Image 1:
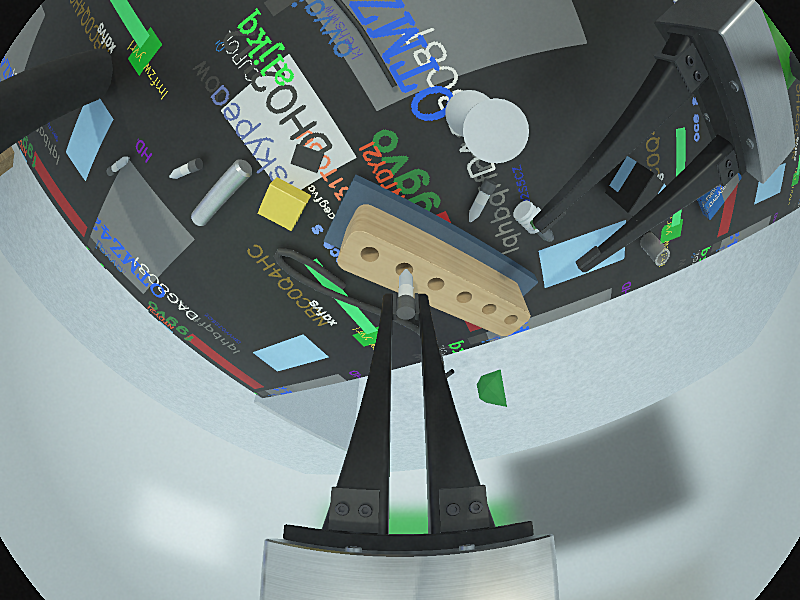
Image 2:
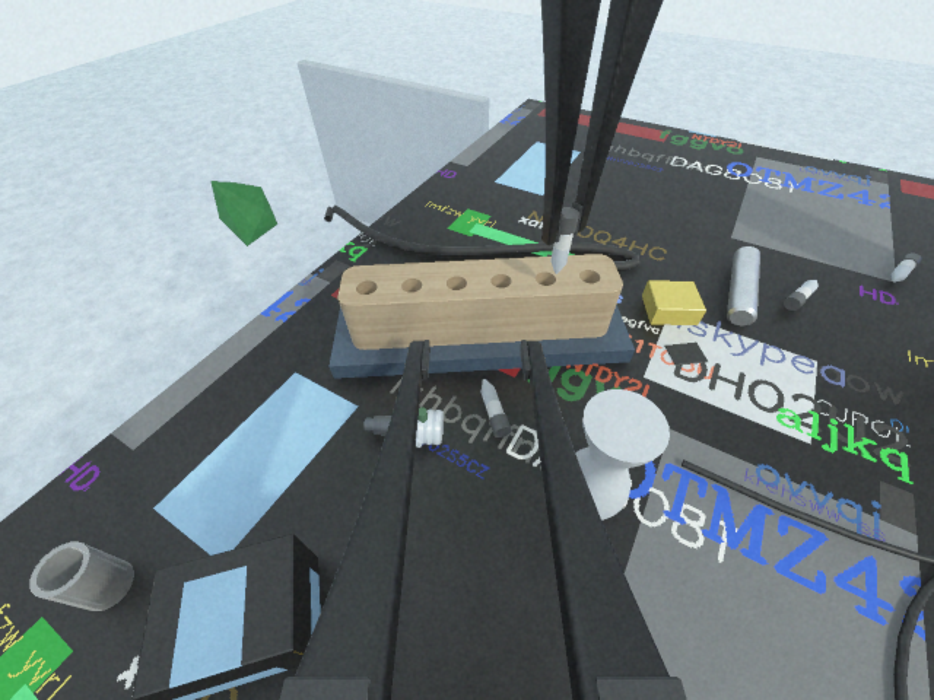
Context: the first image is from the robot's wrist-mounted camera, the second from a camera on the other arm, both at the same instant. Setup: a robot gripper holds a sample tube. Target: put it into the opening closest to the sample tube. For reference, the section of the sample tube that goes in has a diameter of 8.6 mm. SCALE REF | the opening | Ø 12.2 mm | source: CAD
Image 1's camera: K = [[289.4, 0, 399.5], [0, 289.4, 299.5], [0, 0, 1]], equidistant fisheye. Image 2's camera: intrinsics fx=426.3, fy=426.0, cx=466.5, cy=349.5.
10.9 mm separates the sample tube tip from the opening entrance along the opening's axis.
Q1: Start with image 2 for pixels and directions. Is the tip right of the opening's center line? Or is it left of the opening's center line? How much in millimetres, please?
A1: right, 5.4 mm

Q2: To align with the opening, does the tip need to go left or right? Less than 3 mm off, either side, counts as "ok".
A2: left

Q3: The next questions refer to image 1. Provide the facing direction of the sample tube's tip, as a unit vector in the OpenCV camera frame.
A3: [0.02, -0.70, 0.71]

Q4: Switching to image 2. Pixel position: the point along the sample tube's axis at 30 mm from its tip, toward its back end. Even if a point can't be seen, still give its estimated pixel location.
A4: (566, 225)

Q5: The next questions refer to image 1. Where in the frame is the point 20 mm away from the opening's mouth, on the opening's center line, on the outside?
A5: (404, 289)

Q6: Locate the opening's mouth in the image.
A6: (404, 269)

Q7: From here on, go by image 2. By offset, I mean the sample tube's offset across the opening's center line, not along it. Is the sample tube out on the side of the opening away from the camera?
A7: No

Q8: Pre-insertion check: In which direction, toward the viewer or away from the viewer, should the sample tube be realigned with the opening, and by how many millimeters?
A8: Away from the viewer, 6.6 mm

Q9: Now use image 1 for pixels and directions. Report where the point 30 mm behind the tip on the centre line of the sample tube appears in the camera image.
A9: (405, 303)

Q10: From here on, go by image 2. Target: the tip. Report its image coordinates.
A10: (556, 272)

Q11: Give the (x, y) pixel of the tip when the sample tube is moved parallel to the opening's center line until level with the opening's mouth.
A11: (553, 287)

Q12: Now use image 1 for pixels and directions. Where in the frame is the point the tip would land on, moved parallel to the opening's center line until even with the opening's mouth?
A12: (405, 259)

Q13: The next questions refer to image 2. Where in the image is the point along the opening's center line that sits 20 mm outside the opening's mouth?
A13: (550, 250)

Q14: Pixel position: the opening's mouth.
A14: (545, 278)

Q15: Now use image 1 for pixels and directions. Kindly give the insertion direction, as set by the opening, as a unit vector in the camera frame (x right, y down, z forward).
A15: [0.01, -0.70, 0.71]

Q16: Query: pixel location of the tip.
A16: (406, 270)
